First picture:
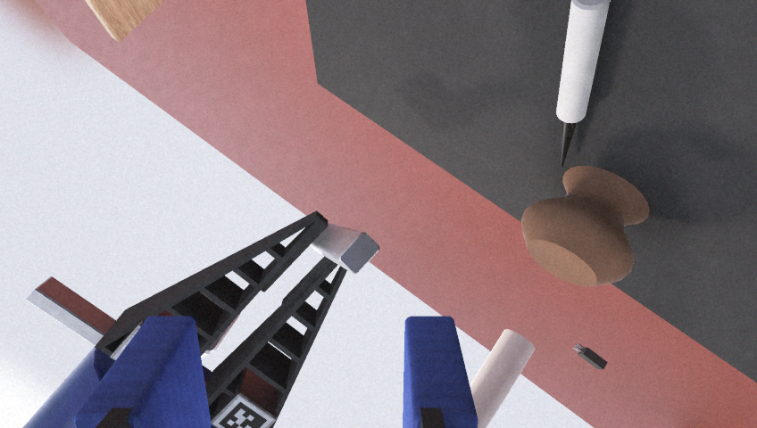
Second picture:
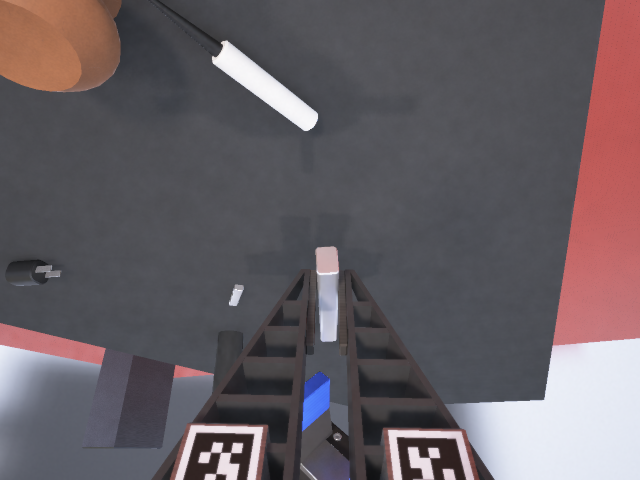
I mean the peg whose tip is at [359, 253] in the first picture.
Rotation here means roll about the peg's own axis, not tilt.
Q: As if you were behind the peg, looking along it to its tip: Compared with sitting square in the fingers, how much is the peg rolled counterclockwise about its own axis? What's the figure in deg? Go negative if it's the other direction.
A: +4
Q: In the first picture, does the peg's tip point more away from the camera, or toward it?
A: Toward
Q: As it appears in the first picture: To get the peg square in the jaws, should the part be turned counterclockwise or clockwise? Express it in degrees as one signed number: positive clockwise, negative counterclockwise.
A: -4
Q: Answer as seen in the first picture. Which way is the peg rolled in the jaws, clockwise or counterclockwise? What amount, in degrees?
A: Clockwise, 4 degrees
